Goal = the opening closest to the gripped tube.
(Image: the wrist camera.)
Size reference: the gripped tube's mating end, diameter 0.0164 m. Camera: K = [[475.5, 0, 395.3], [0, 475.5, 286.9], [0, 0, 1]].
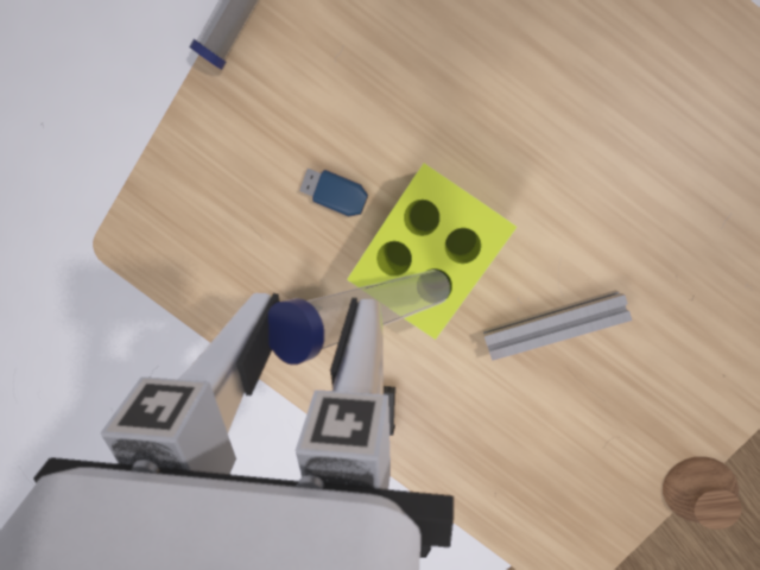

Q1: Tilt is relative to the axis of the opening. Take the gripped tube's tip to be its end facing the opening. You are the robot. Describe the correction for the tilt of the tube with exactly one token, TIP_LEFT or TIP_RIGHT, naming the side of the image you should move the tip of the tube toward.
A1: TIP_LEFT

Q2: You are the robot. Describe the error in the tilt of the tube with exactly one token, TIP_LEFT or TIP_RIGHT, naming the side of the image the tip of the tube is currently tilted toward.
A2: TIP_RIGHT

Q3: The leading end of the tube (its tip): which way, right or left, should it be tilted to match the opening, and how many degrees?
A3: Left, 27°

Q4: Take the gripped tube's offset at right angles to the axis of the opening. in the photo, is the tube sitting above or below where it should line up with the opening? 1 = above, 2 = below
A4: 1

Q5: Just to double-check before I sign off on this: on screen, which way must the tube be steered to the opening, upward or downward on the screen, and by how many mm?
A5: Downward, 2.8 mm
